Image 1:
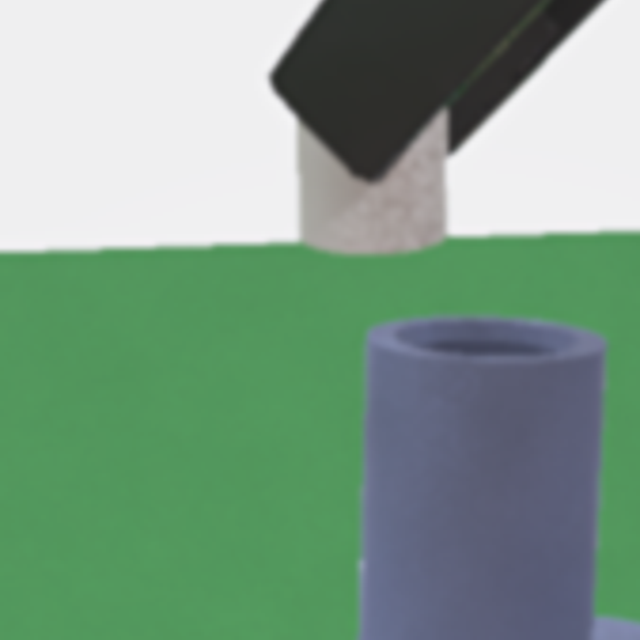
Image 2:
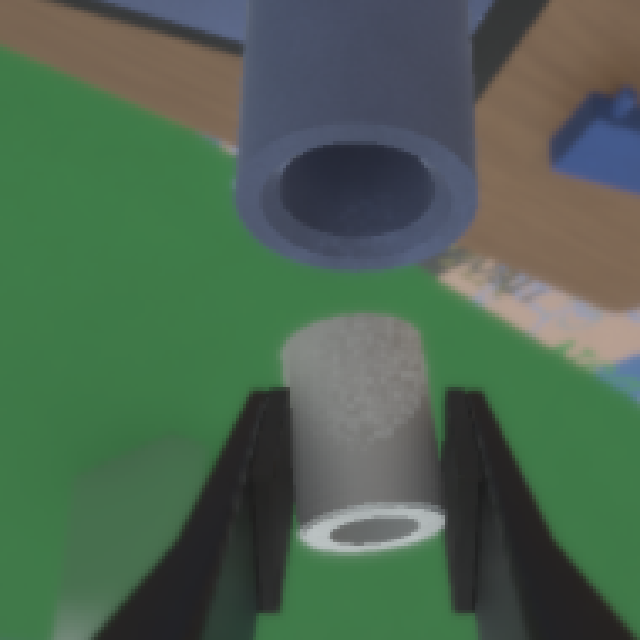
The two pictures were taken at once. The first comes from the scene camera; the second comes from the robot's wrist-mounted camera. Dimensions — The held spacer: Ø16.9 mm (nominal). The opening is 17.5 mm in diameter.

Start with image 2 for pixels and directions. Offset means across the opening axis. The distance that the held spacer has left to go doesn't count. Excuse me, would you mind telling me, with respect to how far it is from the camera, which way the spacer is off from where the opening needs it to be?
Too far from the camera
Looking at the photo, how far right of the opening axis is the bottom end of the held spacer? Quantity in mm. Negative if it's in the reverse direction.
-0.4
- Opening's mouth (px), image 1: (486, 338)
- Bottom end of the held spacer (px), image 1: (373, 233)
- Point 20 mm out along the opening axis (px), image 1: (493, 157)
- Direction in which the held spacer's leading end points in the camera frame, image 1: [0.01, 0.90, 0.44]
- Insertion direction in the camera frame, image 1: [-0.03, 0.94, 0.34]
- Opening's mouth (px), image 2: (356, 206)
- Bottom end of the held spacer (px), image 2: (351, 349)
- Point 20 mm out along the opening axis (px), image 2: (355, 368)
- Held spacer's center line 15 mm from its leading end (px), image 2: (366, 464)
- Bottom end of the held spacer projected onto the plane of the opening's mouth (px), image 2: (352, 275)
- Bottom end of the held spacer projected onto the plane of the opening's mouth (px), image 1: (370, 325)
